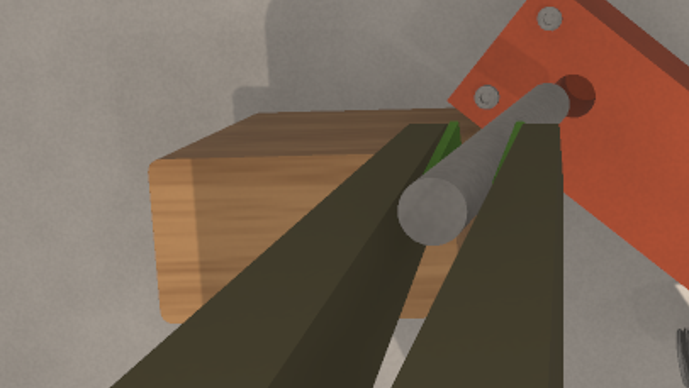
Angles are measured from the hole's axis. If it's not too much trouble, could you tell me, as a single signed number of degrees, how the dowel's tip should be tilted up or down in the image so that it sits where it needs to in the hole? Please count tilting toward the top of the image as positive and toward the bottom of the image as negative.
+2.1°

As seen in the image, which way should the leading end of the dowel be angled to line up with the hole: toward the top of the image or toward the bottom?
top

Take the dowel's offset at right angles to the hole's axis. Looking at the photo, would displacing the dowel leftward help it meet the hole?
No
